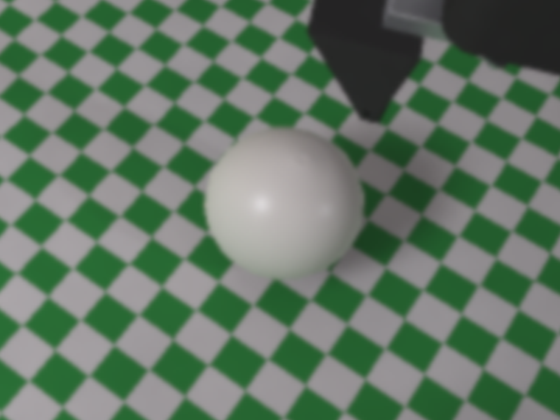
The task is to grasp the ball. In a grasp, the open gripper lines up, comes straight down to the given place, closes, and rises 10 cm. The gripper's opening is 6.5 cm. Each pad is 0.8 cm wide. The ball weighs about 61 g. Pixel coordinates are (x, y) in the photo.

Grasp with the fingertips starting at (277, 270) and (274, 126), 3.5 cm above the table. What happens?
It's held firmly, and lifts cleanly.
